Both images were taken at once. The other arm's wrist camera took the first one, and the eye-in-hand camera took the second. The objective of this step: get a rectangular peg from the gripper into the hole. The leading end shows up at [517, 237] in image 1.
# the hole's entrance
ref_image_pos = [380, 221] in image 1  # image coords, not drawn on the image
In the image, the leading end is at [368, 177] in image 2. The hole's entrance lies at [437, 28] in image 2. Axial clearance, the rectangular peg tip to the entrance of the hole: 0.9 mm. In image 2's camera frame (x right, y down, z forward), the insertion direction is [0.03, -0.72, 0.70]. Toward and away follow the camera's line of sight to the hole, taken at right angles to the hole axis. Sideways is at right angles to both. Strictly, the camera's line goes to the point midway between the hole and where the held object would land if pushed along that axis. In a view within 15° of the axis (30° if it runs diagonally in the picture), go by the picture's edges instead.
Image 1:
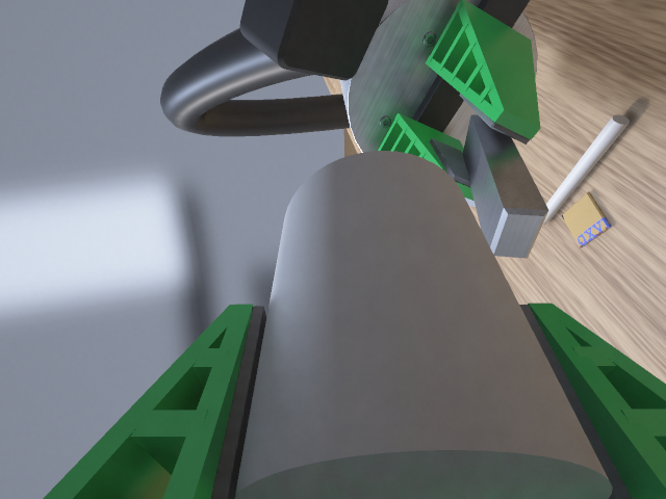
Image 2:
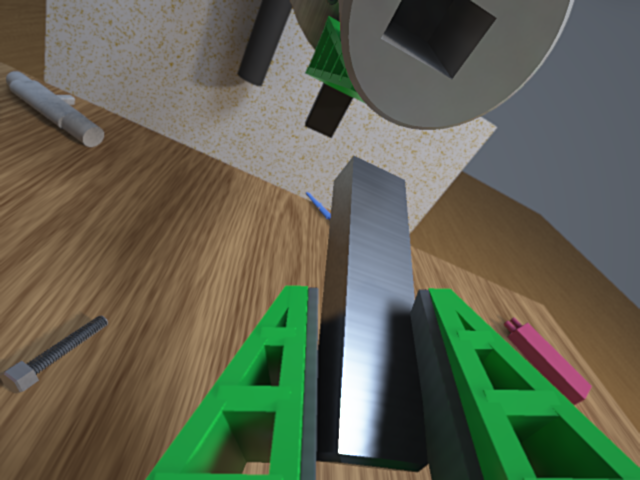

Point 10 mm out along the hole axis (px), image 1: [376, 196]
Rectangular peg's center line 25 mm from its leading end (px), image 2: [368, 264]
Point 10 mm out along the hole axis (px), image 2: [451, 45]
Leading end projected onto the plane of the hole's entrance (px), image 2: [368, 175]
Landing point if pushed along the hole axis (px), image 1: [518, 239]
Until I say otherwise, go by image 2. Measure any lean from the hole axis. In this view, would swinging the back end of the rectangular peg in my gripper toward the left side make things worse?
Yes
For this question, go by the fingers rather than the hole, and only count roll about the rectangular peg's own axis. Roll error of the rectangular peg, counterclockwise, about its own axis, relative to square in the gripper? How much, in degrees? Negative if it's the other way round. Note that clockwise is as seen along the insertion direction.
-25.8
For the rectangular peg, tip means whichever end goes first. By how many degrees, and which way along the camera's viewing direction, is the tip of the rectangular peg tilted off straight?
6.6° toward the camera
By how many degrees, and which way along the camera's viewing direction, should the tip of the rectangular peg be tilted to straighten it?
6.6° away from the camera
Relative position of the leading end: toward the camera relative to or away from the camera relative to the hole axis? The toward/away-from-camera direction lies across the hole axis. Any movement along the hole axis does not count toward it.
Away
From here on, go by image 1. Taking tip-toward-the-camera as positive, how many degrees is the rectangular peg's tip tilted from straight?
5.0 degrees
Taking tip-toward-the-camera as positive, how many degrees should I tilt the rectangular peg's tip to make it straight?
-5.0 degrees
